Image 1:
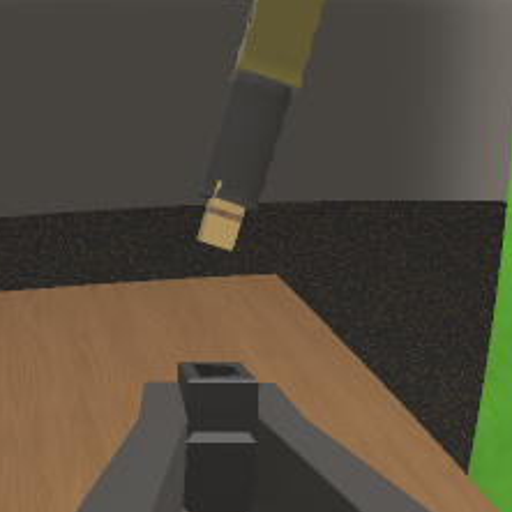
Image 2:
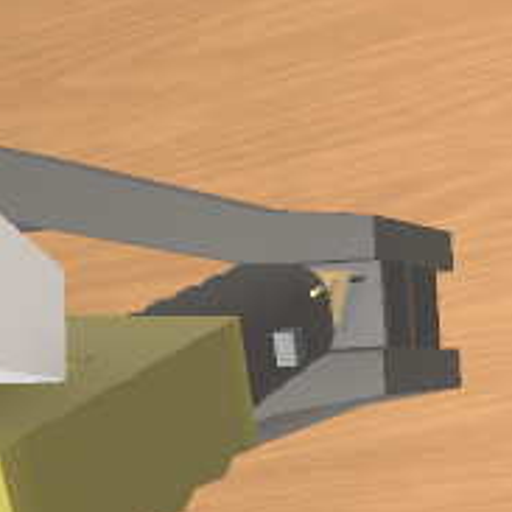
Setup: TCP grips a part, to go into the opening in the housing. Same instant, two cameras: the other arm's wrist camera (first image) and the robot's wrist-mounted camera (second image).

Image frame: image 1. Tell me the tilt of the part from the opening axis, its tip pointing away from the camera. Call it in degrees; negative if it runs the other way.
-3
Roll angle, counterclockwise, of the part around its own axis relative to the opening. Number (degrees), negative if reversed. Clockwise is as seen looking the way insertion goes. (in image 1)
-4
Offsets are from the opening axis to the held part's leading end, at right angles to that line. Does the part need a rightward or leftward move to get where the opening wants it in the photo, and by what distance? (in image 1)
Rightward, 1 mm
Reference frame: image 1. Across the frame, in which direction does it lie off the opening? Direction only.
left
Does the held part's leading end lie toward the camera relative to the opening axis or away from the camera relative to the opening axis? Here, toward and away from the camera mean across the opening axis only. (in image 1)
away
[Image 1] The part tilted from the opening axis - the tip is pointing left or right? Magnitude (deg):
16° left
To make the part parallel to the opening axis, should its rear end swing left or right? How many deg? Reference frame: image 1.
16° left
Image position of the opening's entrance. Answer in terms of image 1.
(216, 370)
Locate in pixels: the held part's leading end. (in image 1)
(214, 245)
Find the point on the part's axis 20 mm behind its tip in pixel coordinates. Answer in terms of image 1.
(246, 139)
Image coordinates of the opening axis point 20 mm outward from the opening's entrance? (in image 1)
(219, 254)
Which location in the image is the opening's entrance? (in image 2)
(319, 306)
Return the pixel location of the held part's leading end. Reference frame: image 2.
(306, 296)
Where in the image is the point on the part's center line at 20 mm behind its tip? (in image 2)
(221, 346)
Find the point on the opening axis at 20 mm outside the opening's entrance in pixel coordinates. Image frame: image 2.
(243, 299)
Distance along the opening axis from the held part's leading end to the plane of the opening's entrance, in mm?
21 mm
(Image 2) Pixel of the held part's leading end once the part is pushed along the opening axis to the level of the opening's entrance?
(377, 304)
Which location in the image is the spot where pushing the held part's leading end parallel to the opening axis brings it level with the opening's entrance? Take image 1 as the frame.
(211, 362)
